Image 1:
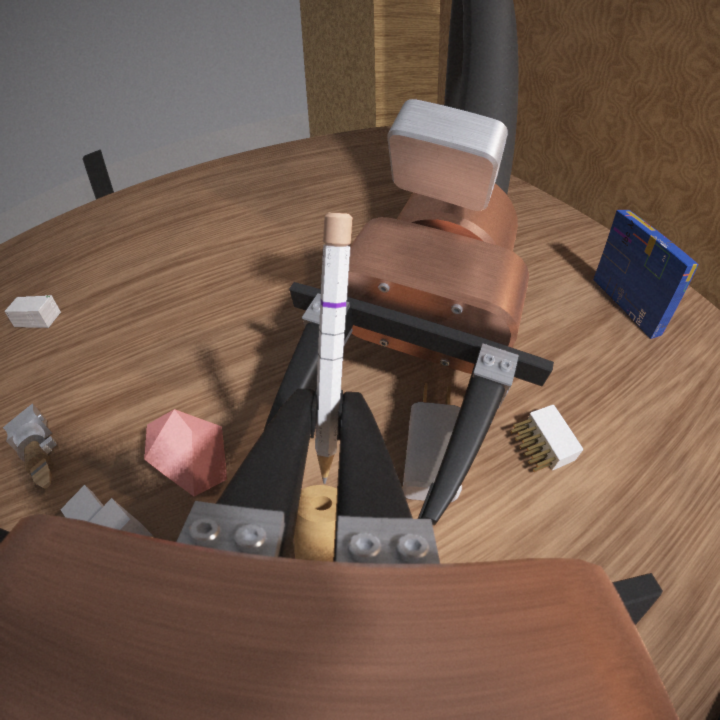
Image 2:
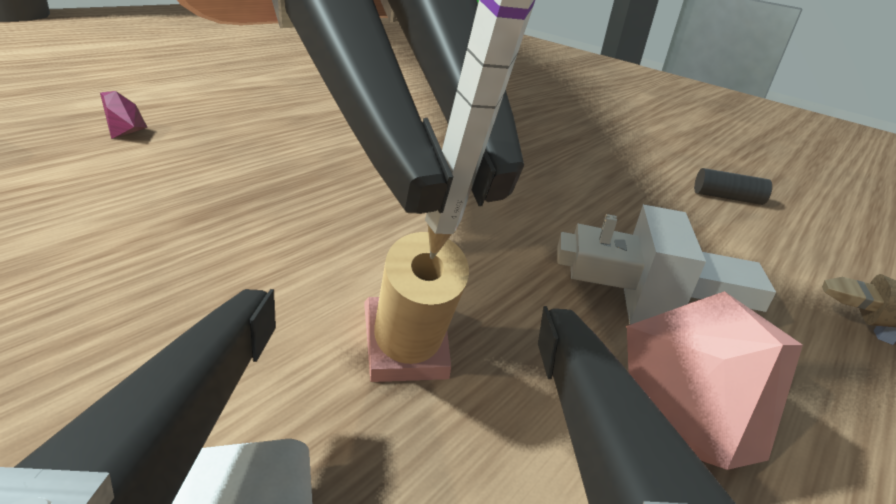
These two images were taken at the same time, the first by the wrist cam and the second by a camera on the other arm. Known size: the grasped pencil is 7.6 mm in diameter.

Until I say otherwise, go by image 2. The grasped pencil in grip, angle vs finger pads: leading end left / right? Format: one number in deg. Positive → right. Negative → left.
0.1
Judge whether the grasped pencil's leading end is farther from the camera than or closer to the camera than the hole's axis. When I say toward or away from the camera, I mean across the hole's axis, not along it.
Closer
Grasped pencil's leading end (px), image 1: (324, 483)
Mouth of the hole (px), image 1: (321, 502)
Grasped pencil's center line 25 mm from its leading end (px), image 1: (326, 424)
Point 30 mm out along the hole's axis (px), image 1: (323, 434)
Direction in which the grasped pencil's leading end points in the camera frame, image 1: [-0.07, 0.93, 0.37]
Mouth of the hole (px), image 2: (427, 266)
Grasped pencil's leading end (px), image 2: (432, 257)
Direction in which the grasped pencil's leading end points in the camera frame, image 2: [-0.18, 0.54, 0.82]
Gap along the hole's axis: 0.77 cm
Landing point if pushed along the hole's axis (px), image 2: (427, 274)
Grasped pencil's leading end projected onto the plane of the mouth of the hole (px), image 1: (323, 499)
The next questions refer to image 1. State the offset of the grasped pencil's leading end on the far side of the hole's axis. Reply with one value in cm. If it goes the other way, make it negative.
0.21
